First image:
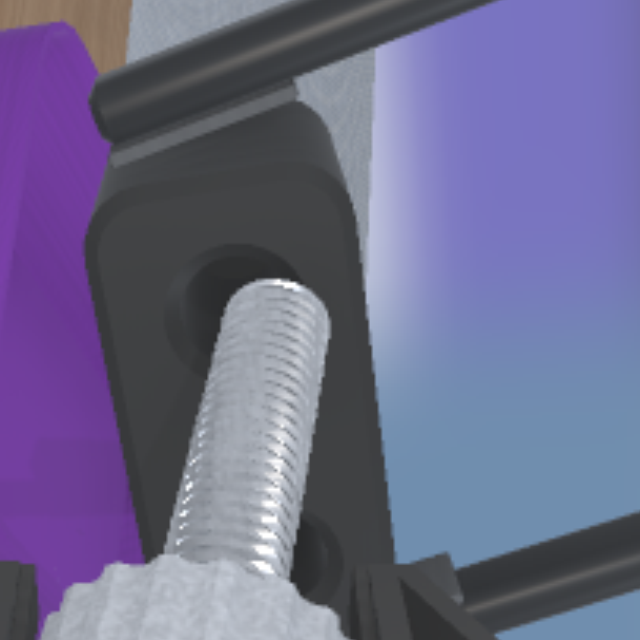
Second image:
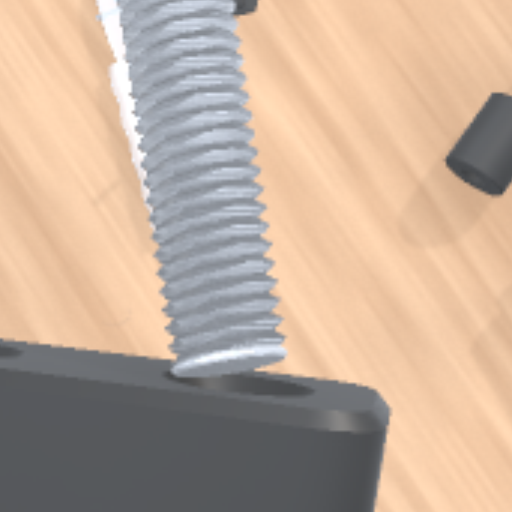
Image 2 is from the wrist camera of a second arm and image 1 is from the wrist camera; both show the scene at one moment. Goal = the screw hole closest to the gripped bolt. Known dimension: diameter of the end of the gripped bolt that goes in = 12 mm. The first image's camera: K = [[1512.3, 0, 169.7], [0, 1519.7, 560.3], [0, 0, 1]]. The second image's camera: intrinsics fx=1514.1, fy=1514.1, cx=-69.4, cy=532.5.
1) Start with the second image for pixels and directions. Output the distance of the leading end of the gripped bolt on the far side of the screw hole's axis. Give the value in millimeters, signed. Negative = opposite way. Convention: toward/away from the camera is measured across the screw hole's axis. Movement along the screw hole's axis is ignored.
-4.2
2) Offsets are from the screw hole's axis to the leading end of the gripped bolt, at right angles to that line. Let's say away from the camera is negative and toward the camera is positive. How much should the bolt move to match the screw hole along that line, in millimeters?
-4.2 mm
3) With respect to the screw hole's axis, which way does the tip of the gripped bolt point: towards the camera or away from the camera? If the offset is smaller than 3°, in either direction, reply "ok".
towards
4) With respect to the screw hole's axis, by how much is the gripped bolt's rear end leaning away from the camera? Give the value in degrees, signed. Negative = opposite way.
14
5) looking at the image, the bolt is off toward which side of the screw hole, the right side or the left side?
the left side
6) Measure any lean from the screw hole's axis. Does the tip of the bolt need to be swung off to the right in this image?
No.
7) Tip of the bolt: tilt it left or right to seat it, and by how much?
Left by 16°
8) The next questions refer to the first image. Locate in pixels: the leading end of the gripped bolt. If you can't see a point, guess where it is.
(277, 321)
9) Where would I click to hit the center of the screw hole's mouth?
(236, 316)
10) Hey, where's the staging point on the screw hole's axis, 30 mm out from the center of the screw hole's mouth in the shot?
(240, 416)
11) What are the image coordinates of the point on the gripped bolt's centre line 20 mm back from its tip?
(251, 442)
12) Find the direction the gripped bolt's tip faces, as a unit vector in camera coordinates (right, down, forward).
[0.17, -0.71, 0.68]
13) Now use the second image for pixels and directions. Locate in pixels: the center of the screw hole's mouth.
(238, 383)
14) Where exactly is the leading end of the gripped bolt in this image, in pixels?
(230, 366)
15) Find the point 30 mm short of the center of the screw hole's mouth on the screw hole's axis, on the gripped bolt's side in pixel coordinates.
(279, 84)
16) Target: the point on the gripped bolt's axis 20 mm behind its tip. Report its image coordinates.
(201, 174)
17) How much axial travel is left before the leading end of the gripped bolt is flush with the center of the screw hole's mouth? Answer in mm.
2.1 mm
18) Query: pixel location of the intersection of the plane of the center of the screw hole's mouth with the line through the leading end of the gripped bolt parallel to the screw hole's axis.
(227, 386)
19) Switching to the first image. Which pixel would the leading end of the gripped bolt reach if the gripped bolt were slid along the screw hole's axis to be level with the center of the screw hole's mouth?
(276, 315)
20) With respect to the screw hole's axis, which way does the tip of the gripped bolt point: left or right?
right
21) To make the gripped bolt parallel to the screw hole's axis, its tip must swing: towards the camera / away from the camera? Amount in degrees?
away, 19°
